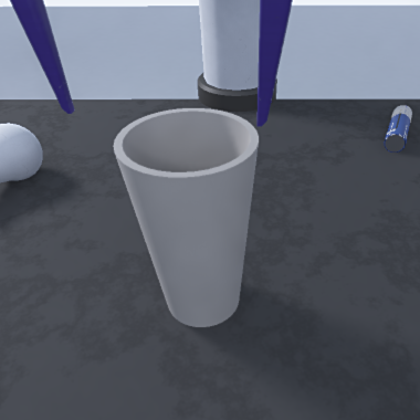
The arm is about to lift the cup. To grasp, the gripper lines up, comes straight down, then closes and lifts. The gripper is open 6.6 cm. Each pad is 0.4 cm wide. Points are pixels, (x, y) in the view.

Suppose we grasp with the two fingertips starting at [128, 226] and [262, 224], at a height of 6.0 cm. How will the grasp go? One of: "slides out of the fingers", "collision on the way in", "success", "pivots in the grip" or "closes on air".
success
